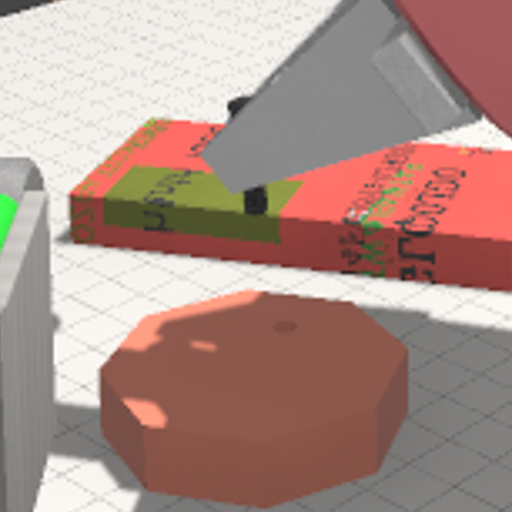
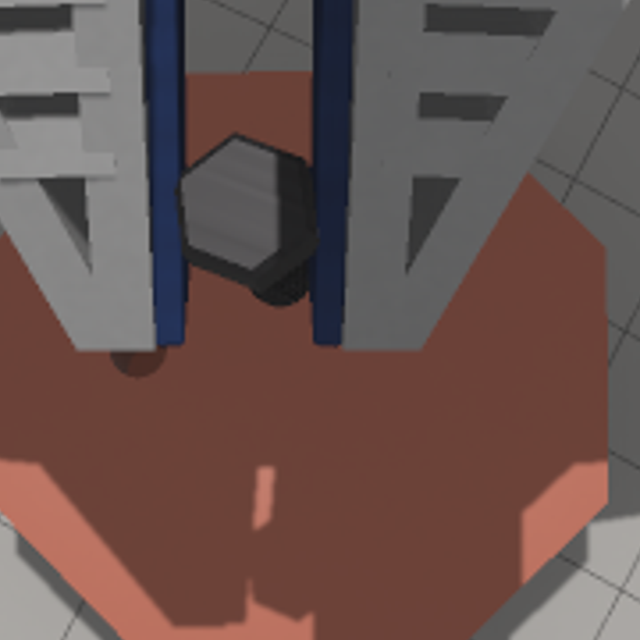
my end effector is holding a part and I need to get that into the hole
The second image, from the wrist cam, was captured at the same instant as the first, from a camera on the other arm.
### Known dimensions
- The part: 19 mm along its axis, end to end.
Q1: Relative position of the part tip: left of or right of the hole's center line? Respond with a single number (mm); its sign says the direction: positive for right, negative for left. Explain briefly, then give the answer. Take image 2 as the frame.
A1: Leading end at (280, 275), hole at (138, 349)
Gap along the axis ≈ 26.4 mm
Pushed straight in, it lands at (291, 351)
Its miss has a component of 153.7 px right
Scale that way ≈ 13.18 px/mm
Offset = 153.7 / 13.18 = 11.7 mm
Answer: 11.7
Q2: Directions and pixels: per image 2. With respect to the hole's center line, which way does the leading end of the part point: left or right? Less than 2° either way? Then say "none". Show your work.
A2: Leading end at (280, 275)
10 mm back along its center line: (262, 241)
If it were straight, that would be at (274, 232)
The difference has a component of 11.4 px left
At about 19.45 px/mm, that's 11.4 / 19.45 = 0.6 mm
Its back end leans asin(0.6 / 10) = 3° that way, so its leading end points right
Answer: Right
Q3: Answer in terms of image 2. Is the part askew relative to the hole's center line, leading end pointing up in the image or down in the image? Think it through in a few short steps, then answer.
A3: Leading end at (280, 275)
10 mm back along its center line: (262, 241)
If it were straight, that would be at (274, 232)
The difference has a component of 8.2 px down in the image
At about 18.6 px/mm, that's 8.2 / 18.6 = 0.4 mm
Its back end leans asin(0.4 / 10) = 2° that way, so its leading end points up in the image
Answer: Up
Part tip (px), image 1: (256, 211)
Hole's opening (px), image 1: (284, 326)
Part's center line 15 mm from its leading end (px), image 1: (250, 122)
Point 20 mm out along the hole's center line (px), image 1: (281, 218)
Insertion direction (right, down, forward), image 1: [0.02, 0.97, 0.24]
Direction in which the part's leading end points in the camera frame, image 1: [0.04, 0.98, 0.18]
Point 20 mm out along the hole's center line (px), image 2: (98, 296)
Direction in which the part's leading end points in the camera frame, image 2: [0.11, -0.09, 0.99]
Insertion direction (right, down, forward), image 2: [0.05, -0.05, 1.00]
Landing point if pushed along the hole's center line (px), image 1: (261, 359)
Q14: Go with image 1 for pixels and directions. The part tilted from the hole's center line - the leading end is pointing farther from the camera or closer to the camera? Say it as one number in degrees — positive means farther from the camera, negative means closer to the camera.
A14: -4
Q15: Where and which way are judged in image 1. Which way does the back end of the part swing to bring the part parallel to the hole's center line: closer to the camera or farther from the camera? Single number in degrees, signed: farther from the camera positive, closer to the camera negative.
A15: -4
